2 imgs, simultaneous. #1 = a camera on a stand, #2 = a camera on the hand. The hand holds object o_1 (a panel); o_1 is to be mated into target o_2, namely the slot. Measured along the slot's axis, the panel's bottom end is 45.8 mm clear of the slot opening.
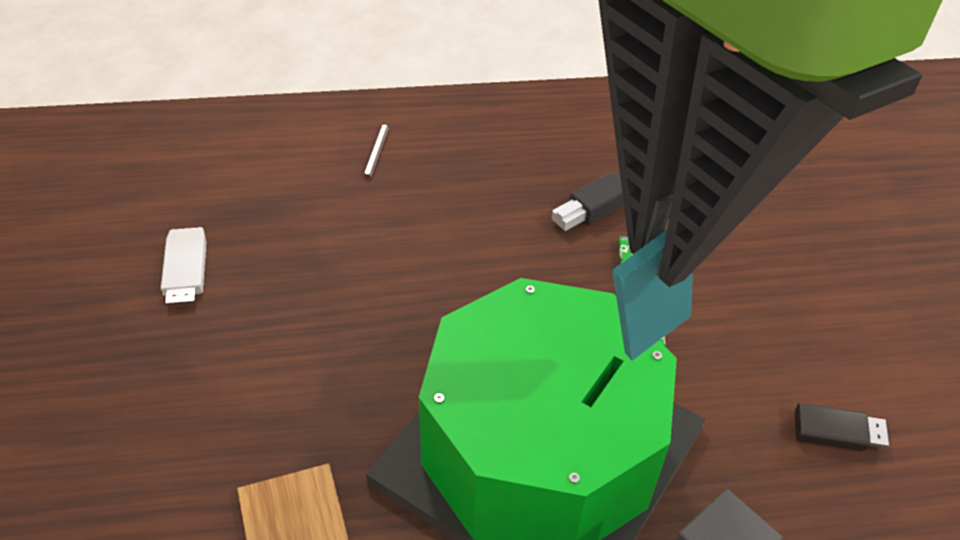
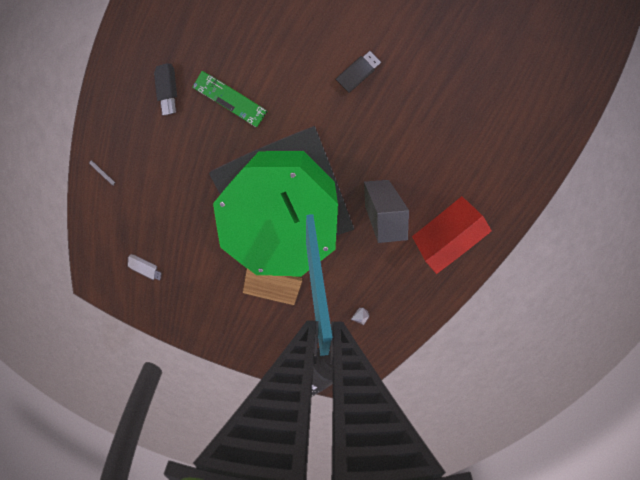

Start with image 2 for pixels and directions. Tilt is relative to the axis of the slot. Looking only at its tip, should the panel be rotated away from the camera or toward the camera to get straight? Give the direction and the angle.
Away from the camera, 19°

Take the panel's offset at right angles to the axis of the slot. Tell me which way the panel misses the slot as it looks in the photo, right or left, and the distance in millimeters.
Right, 15.5 millimeters

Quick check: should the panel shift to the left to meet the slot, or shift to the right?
It should shift to the left.

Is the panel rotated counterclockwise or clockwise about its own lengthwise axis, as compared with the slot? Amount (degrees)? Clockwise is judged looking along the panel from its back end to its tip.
Clockwise, 22°

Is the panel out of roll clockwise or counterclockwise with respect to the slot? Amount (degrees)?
Clockwise, 22°

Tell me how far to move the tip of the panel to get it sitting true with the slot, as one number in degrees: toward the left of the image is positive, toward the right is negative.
-10°

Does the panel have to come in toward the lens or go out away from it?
out
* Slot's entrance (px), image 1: x=602, y=381
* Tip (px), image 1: x=657, y=334
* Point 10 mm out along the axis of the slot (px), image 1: x=606, y=366
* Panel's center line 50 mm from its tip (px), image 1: x=655, y=282
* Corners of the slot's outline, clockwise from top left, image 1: x=614, y=355, x=624, y=360, x=591, y=407, x=580, y=402
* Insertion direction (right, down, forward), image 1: [-0.03, 0.66, 0.75]
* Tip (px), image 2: x=309, y=229
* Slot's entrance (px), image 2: x=290, y=207
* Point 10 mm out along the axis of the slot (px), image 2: x=289, y=213
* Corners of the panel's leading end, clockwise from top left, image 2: x=306, y=214, x=313, y=214, x=312, y=243, x=306, y=243
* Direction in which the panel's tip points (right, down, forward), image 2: [-0.14, -0.77, 0.62]
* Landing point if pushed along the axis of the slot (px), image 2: x=311, y=201
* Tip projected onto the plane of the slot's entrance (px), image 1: x=638, y=403

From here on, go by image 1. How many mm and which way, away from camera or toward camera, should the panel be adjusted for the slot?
6.3 mm away from the camera.
